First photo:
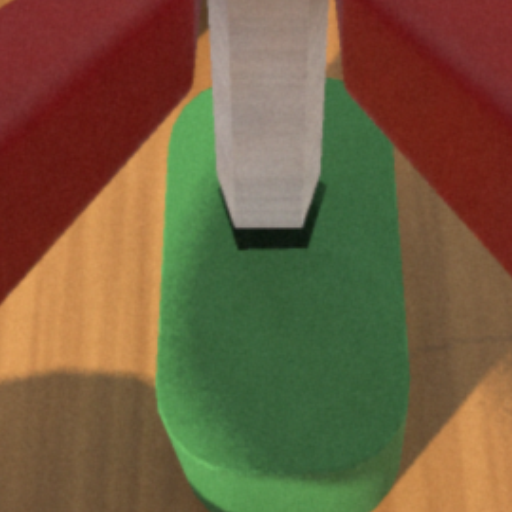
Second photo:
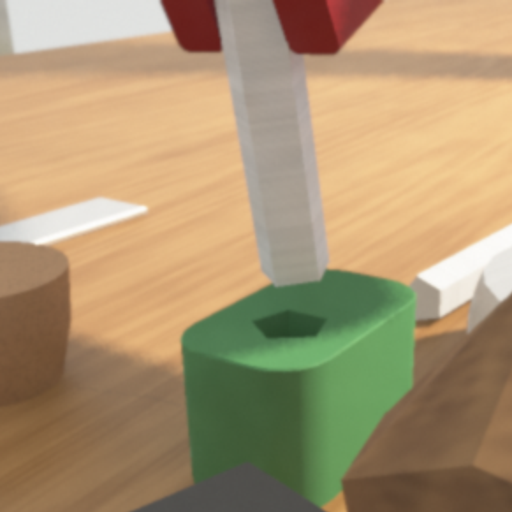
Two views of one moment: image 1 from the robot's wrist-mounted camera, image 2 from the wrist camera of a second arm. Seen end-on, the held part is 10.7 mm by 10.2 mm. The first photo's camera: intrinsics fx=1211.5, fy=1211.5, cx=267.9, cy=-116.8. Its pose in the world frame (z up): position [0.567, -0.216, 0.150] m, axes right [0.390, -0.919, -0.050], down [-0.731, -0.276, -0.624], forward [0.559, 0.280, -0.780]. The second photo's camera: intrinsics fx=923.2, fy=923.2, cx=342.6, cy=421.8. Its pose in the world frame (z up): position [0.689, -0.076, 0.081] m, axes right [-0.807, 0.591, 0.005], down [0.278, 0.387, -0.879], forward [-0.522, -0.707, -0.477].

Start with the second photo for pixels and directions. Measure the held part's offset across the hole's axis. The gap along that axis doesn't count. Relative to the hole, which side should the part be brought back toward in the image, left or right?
Left

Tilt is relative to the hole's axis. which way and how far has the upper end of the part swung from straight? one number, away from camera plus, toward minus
-5°

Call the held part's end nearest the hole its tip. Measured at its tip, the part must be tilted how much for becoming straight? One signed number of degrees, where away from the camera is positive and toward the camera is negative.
-5°

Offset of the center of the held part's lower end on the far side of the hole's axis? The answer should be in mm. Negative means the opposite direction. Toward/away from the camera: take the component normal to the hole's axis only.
+1.6

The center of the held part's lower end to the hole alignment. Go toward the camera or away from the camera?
Toward
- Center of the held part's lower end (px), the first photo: [268, 188]
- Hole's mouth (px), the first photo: [272, 203]
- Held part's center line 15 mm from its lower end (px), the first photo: [268, 100]
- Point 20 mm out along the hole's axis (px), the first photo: [262, 116]
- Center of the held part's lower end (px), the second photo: [296, 270]
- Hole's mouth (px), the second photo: [290, 324]
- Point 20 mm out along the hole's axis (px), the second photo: [287, 197]
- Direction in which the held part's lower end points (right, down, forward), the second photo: [0.11, 0.82, 0.56]
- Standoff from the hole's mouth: 8.2 mm
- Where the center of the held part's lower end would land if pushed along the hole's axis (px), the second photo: [297, 320]
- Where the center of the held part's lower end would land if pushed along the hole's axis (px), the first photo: [272, 220]

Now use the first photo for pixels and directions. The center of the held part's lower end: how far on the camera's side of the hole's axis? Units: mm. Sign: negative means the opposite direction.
+2.0

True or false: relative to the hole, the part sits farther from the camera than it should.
False

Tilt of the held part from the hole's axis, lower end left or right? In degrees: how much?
4 degrees left

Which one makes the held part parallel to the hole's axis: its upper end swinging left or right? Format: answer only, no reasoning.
Left
